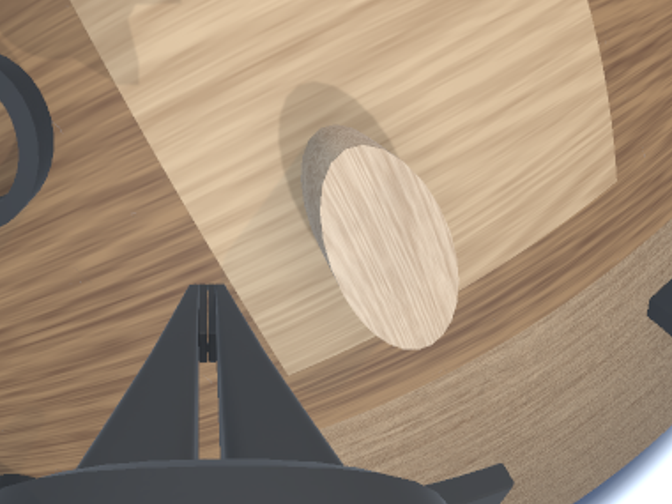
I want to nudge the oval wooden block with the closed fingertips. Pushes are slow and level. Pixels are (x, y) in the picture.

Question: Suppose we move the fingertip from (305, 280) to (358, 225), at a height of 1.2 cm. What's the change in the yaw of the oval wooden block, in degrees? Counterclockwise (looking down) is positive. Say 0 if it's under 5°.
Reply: -29
